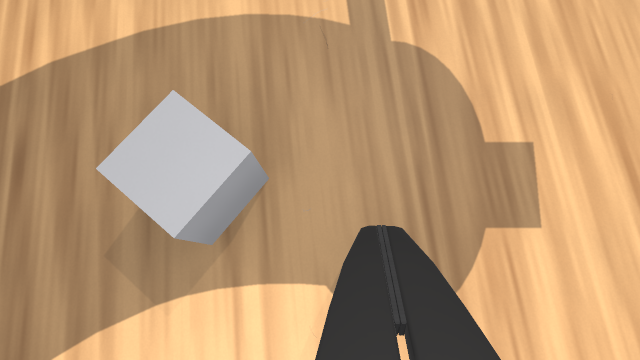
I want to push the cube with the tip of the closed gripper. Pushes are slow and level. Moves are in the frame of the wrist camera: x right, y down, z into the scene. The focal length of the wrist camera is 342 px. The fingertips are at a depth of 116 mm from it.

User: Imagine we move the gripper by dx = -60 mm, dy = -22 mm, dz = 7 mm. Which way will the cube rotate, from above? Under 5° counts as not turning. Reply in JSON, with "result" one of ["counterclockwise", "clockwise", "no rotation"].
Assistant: {"result": "counterclockwise"}
